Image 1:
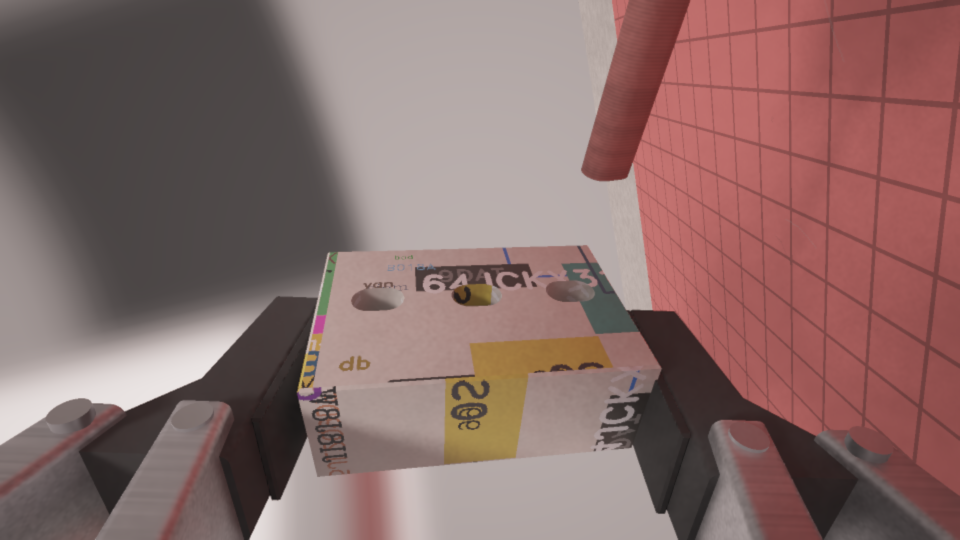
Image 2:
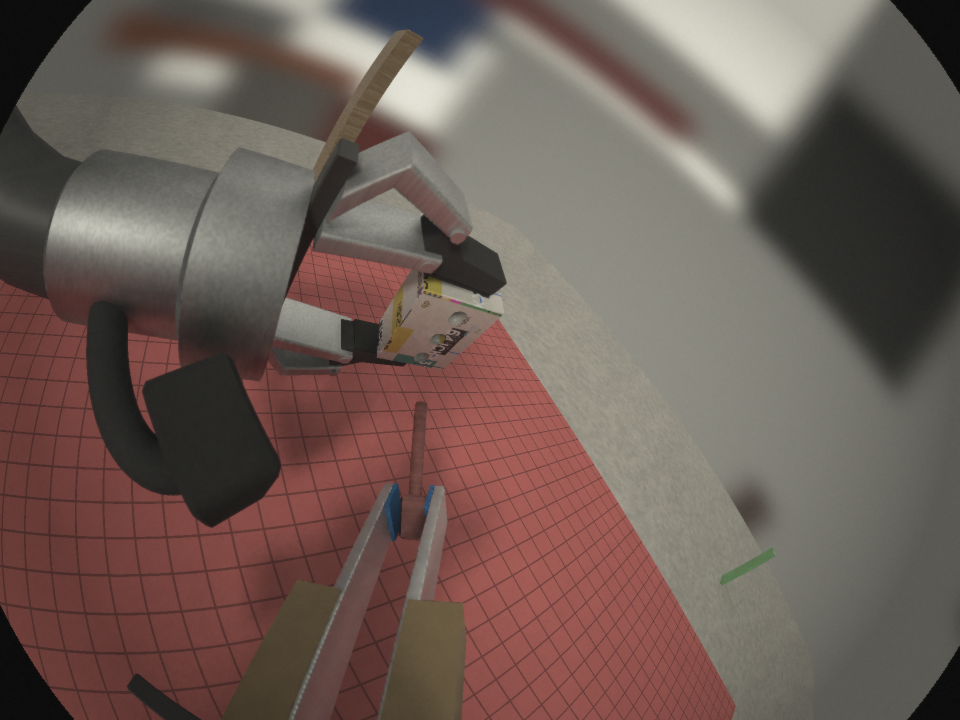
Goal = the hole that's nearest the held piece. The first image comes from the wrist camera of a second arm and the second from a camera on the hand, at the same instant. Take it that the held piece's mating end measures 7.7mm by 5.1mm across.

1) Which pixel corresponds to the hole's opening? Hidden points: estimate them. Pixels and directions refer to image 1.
(570, 290)
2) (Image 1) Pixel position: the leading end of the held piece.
(604, 172)
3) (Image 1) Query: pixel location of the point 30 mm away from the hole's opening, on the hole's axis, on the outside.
(603, 123)
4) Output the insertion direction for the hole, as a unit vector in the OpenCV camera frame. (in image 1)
[-0.05, 0.82, 0.57]
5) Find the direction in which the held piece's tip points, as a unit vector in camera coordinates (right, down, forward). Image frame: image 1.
[-0.12, 0.76, 0.64]
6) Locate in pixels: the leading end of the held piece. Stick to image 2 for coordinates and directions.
(421, 404)
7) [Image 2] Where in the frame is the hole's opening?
(421, 357)
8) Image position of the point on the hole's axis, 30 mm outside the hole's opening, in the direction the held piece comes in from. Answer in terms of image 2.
(423, 419)
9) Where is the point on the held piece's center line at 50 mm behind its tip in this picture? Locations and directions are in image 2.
(413, 520)
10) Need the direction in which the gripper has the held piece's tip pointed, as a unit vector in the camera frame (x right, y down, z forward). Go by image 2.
[0.00, -0.89, 0.45]
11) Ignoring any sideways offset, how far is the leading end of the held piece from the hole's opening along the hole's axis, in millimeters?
22.6 mm
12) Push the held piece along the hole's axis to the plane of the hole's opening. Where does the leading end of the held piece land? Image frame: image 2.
(420, 358)
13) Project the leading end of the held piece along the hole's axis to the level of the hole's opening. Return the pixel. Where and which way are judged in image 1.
(579, 290)
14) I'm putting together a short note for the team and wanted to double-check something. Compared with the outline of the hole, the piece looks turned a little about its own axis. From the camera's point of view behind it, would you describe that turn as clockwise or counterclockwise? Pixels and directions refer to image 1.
Counterclockwise
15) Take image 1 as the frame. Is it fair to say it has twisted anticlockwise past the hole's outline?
Yes
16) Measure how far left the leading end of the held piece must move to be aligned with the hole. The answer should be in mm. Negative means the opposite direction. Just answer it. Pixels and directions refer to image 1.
1.6
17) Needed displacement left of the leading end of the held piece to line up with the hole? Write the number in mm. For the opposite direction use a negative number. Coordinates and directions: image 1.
1.6
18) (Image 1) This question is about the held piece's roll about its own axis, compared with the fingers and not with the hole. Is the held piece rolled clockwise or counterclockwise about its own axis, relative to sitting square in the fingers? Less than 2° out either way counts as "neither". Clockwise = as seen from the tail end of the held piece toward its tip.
clockwise
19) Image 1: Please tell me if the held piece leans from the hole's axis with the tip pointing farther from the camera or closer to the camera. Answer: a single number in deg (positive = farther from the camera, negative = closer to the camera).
4
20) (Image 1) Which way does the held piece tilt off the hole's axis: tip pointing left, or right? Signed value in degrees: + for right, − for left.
-5
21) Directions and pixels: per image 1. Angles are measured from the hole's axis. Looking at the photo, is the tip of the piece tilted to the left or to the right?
To the left.
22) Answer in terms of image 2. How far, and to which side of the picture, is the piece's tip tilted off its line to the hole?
7° to the right
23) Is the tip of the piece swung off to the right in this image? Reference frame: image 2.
Yes.
